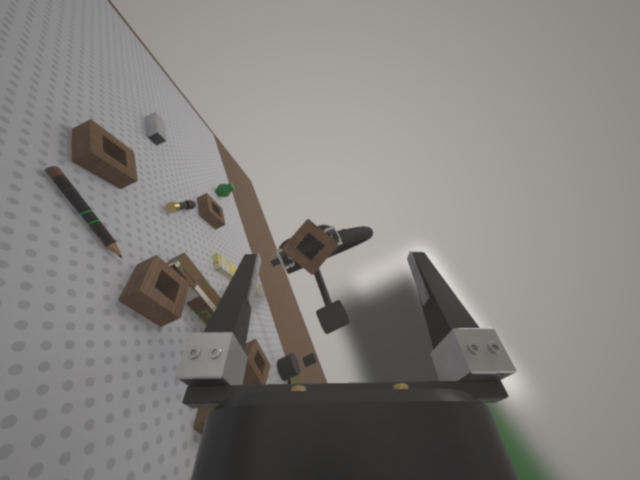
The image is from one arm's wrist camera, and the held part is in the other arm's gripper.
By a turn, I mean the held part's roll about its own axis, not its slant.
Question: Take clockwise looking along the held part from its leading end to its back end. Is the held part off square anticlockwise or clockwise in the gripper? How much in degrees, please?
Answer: Anticlockwise, 25 deg
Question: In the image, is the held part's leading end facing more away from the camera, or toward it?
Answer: Toward
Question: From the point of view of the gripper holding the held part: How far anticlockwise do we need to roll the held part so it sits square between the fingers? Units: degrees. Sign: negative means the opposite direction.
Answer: 25
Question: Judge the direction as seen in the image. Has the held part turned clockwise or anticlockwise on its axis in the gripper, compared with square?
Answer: Anticlockwise
